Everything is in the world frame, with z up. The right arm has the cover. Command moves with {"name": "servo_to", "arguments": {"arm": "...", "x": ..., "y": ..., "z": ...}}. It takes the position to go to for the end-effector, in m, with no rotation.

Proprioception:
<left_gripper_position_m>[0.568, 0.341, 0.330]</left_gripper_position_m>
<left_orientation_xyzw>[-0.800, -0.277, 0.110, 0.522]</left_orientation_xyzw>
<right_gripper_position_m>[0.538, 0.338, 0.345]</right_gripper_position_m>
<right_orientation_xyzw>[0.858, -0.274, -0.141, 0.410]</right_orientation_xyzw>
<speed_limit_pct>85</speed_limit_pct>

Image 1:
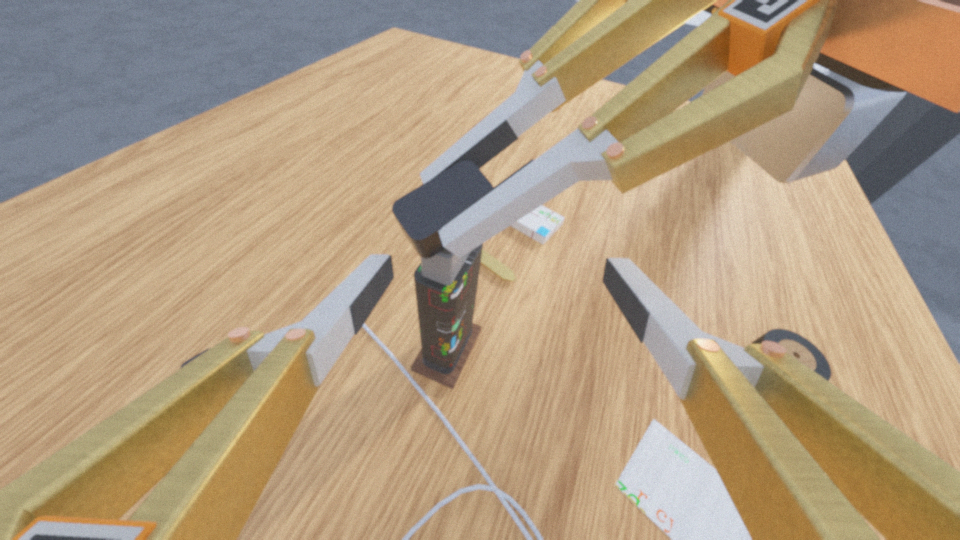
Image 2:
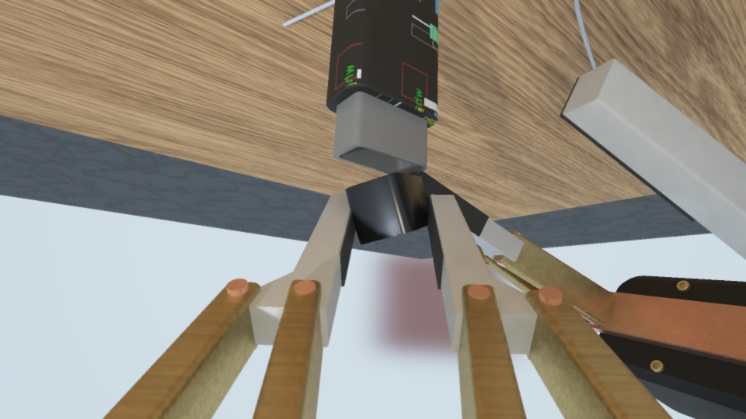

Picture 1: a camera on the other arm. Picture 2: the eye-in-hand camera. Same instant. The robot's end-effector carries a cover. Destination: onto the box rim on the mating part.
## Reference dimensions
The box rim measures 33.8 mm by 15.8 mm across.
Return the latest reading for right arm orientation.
[0.858, -0.274, -0.141, 0.410]

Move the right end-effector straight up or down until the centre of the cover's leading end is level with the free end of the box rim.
{"name": "servo_to", "arguments": {"arm": "right", "x": 0.538, "y": 0.338, "z": 0.338}}
